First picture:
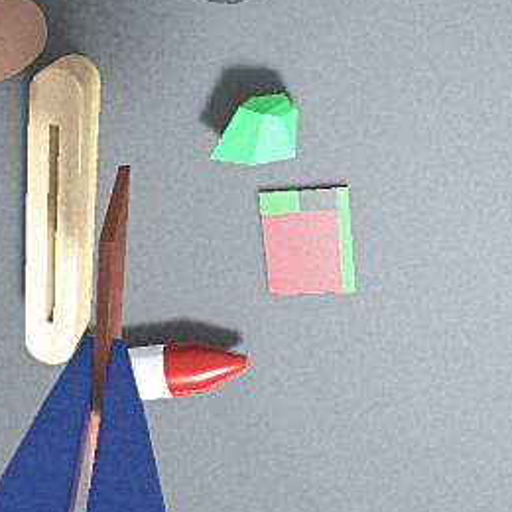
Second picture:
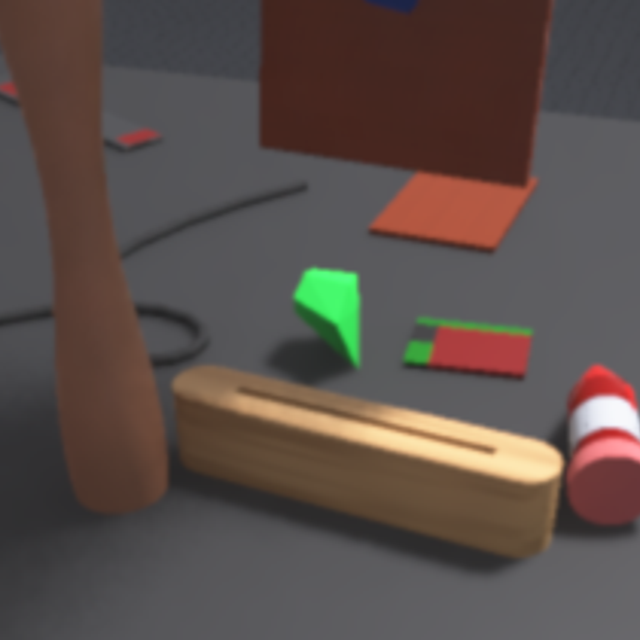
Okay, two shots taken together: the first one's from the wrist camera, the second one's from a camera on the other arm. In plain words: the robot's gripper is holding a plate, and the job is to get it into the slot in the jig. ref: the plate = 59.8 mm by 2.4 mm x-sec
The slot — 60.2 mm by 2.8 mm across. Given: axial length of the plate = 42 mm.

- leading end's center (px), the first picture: (118, 291)
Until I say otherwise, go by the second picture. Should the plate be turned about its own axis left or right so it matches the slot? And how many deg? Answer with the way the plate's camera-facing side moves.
0 deg
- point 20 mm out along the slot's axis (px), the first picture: (29, 256)
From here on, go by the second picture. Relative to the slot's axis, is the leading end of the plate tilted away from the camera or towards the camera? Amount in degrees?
towards, 7 deg
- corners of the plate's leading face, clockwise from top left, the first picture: (119, 165), (130, 166), (116, 406), (106, 405)
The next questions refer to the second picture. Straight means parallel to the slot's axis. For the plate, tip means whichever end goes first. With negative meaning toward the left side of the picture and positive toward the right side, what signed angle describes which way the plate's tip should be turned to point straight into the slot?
+2°
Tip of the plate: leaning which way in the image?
Left
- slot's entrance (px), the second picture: (361, 419)
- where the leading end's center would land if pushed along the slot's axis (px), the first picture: (153, 220)
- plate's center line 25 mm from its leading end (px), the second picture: (397, 37)
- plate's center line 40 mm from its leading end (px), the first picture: (99, 391)
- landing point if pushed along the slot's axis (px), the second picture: (384, 352)
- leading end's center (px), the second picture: (389, 166)
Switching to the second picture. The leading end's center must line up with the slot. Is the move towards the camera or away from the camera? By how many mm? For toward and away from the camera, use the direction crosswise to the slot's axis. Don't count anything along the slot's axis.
towards, 29 mm
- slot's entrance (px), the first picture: (51, 227)
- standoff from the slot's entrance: 44 mm
